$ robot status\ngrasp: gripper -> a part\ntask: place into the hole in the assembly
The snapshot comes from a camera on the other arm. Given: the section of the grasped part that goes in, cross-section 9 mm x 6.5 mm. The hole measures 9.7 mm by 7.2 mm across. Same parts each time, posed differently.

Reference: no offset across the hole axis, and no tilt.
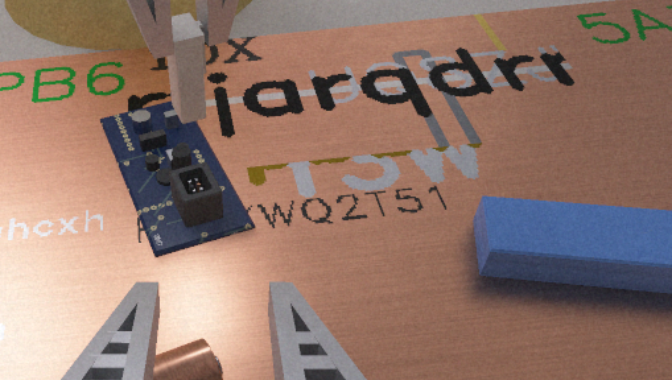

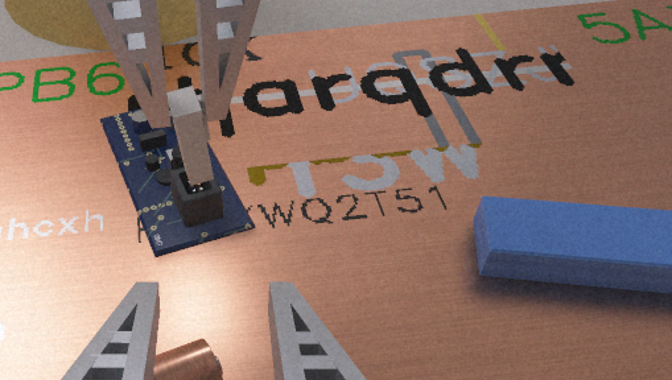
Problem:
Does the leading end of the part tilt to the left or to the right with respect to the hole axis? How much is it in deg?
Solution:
Right, 6.2 degrees
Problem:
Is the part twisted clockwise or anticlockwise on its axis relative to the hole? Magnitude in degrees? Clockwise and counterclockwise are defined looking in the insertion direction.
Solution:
Clockwise, 6.4 degrees
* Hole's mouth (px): (195, 180)
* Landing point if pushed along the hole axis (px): (200, 191)
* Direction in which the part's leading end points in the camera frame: [0.16, 0.62, 0.77]
